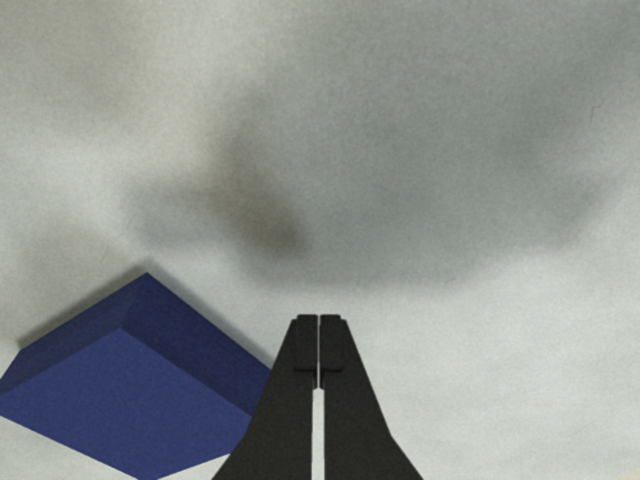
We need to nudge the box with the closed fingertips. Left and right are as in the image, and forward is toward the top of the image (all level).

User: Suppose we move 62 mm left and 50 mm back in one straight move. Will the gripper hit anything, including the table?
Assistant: Yes
